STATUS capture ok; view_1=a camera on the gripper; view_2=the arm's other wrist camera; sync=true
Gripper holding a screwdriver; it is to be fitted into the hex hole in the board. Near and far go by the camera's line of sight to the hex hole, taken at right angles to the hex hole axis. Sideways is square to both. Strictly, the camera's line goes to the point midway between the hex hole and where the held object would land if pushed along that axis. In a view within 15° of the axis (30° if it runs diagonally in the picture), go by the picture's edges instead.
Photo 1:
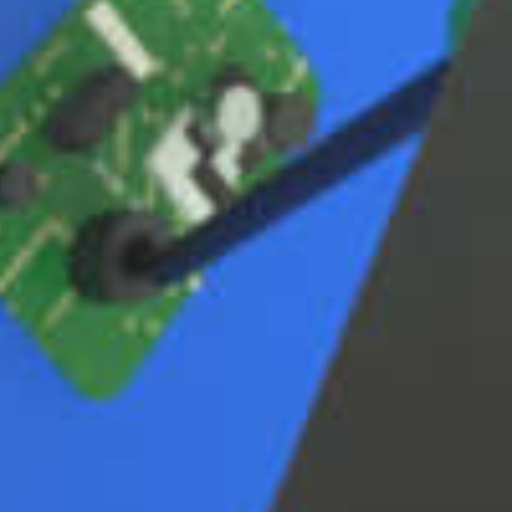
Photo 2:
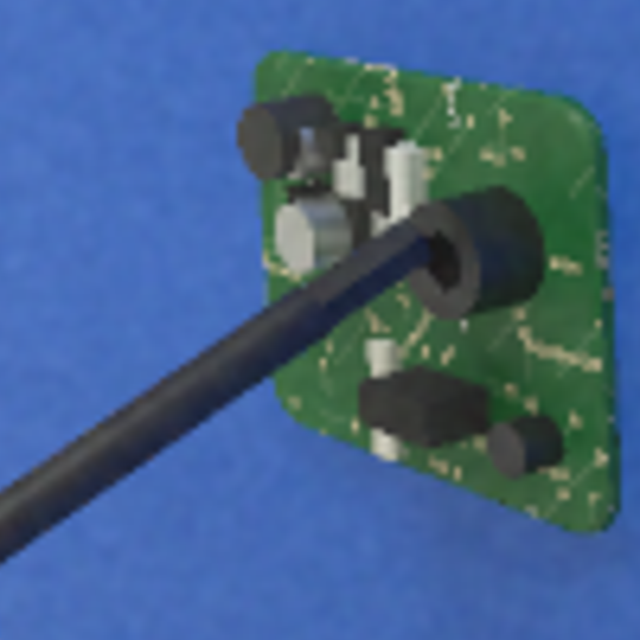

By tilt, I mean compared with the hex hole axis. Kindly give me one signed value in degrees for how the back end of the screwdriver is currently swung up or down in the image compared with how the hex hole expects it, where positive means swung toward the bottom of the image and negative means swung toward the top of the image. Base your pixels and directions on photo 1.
-13°
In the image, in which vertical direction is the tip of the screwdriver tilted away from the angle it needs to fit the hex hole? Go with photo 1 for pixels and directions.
Down
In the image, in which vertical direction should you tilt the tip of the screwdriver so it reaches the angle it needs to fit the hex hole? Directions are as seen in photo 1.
Up
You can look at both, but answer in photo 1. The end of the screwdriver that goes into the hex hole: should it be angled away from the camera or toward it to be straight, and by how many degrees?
Toward the camera, 16°
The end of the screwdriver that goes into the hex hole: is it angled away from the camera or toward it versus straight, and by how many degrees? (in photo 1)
Away from the camera, 16°
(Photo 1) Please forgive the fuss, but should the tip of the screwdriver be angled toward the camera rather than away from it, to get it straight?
Yes
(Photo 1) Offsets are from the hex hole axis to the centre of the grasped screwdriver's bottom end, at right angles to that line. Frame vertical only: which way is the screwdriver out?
Toward the bottom
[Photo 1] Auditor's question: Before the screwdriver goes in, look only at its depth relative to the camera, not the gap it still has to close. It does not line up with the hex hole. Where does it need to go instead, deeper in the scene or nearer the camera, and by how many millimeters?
Nearer the camera, 1.6 mm
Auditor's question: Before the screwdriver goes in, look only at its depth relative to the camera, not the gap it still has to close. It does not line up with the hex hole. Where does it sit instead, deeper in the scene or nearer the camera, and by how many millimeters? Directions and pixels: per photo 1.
Deeper in the scene, 1.6 mm
